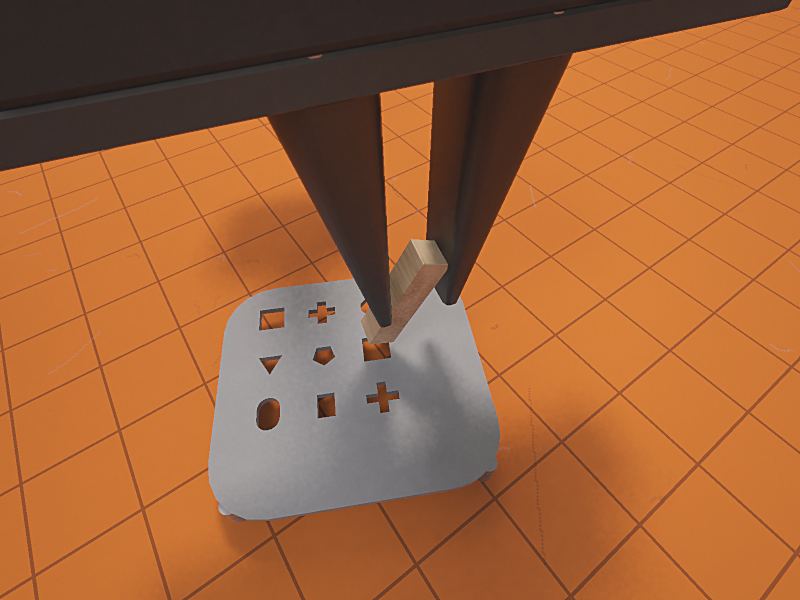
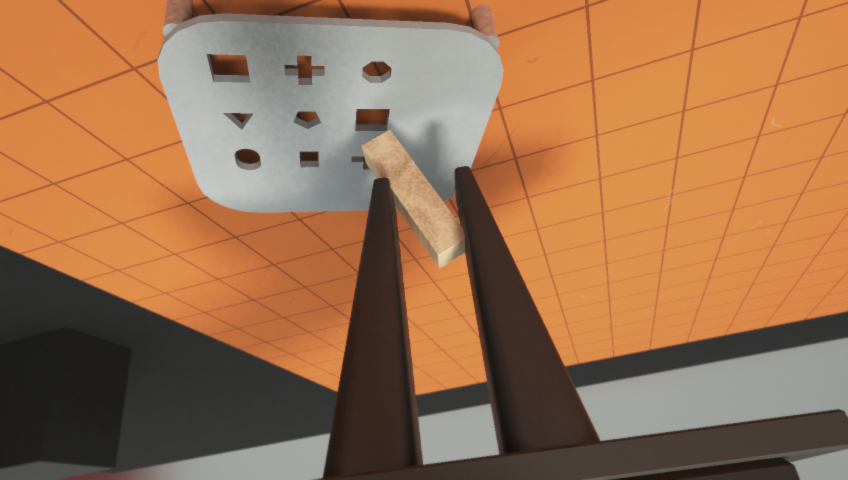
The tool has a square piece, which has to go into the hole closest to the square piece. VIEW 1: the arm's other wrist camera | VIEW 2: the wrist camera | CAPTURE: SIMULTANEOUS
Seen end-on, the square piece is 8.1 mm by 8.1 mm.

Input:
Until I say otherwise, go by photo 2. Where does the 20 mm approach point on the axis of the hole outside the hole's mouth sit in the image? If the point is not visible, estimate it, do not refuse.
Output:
(378, 184)

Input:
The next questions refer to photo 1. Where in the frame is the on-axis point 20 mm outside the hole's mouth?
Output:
(371, 310)

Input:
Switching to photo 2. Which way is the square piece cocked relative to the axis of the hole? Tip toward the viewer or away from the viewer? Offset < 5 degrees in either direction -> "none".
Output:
none

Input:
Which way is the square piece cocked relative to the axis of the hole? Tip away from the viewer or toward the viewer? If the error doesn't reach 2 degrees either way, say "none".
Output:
Toward

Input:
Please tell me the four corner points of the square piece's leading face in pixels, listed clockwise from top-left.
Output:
(360, 145), (389, 129), (393, 147), (365, 162)

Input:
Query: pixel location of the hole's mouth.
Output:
(372, 120)

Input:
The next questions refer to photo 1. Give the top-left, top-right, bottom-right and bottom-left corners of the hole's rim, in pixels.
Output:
(361, 338), (387, 334), (391, 357), (364, 361)

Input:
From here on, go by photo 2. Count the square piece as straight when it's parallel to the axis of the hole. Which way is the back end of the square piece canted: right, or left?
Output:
It's canted right.

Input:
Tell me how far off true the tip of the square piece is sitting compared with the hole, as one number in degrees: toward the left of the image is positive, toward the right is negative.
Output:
26°

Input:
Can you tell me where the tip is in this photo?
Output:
(377, 146)

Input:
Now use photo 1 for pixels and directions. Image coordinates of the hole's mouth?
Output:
(376, 348)

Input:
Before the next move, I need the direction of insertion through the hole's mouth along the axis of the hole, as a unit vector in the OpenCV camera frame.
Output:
[0.01, 0.60, 0.80]

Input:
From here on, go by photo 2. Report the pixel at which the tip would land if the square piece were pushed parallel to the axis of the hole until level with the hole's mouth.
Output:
(374, 119)

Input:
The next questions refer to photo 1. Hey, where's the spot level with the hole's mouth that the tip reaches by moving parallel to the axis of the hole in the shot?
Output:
(378, 347)

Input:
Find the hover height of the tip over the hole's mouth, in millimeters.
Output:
8.7

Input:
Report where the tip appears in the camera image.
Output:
(376, 332)

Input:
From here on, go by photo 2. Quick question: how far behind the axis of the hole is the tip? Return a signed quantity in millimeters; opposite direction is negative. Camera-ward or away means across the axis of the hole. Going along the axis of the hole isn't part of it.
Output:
-0.2

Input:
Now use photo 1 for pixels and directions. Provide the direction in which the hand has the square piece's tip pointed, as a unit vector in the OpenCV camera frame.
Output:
[-0.42, 0.61, 0.67]

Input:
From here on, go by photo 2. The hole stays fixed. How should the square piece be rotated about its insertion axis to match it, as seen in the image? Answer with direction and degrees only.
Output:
clockwise 13 degrees

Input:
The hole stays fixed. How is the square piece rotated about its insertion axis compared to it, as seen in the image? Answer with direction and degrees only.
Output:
counterclockwise 13 degrees

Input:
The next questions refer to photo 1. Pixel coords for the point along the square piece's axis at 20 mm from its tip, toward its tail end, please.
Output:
(405, 289)

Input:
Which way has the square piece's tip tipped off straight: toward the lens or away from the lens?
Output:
Toward the lens, by 2°.
